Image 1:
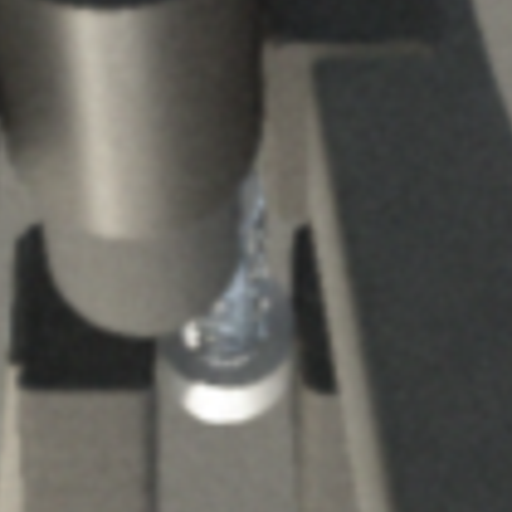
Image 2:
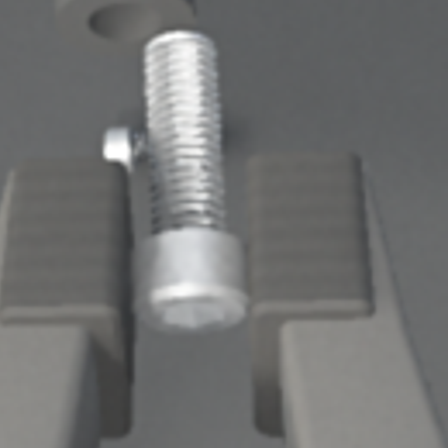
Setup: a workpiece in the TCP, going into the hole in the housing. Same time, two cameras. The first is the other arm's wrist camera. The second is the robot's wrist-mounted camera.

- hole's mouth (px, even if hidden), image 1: (144, 243)
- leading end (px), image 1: (215, 192)
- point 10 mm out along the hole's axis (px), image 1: (151, 317)
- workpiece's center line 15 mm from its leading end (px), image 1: (222, 300)
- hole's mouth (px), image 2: (125, 22)
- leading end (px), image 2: (180, 48)
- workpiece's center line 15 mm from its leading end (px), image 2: (188, 213)
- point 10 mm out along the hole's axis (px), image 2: (128, 130)
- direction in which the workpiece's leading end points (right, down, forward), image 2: [-0.03, -0.84, 0.54]
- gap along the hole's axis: 0.7 mm
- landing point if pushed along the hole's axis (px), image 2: (179, 41)
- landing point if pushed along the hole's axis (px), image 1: (215, 186)

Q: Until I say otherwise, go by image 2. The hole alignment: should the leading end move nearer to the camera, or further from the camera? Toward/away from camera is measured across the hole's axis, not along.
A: nearer

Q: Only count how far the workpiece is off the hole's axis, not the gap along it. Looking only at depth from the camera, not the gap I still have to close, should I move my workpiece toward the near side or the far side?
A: Toward the near side.
